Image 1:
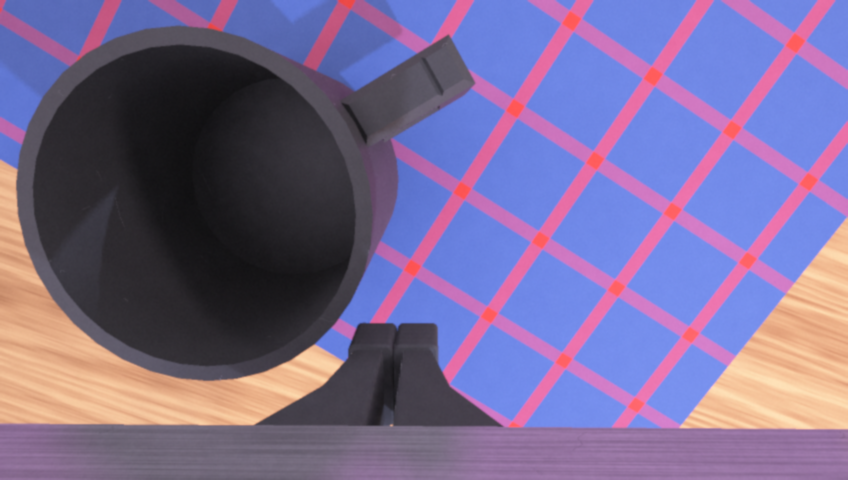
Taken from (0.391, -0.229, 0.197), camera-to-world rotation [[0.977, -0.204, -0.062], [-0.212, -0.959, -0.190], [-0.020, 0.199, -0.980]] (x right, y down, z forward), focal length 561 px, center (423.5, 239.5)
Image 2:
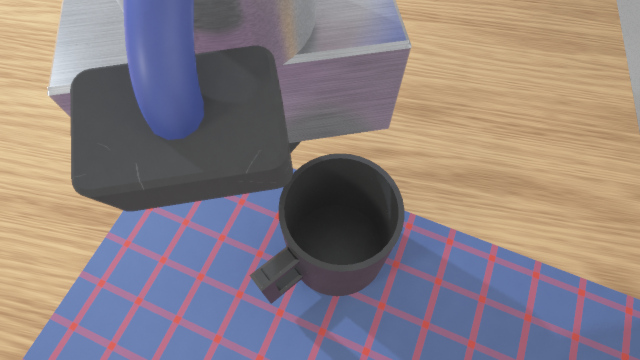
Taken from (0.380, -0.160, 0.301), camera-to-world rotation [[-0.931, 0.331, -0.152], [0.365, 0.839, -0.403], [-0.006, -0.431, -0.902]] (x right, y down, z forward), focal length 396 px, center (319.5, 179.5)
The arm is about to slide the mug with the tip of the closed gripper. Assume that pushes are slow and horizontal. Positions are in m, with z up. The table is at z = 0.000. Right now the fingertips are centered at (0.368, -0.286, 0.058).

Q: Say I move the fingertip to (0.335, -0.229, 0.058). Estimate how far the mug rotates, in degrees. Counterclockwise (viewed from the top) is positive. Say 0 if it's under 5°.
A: -29

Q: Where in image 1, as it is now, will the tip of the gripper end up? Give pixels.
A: (215, 177)

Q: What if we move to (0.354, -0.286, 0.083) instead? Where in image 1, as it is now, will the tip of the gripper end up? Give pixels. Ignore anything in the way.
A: (326, 417)
